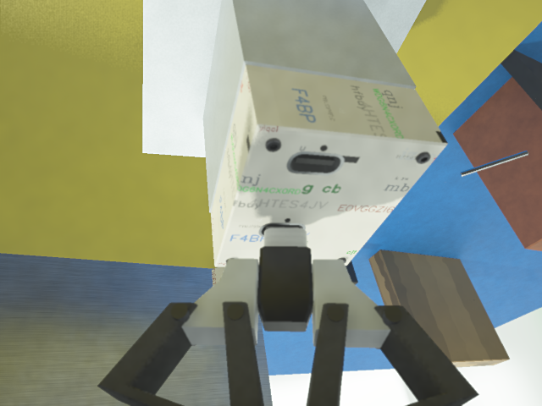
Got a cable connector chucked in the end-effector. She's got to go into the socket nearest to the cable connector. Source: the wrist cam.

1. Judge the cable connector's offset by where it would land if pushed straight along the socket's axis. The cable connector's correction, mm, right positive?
-0.9 mm
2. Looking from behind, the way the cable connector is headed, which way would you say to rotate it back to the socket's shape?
Clockwise.
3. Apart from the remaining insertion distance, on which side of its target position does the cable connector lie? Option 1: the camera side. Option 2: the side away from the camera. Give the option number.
1
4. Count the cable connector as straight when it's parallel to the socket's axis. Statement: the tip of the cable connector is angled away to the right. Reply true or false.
true
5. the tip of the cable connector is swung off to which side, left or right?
right
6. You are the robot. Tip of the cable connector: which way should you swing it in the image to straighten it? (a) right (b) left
b
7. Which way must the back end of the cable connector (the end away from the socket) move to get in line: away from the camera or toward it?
Away from the camera
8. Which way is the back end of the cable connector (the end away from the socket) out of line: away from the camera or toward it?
Toward it
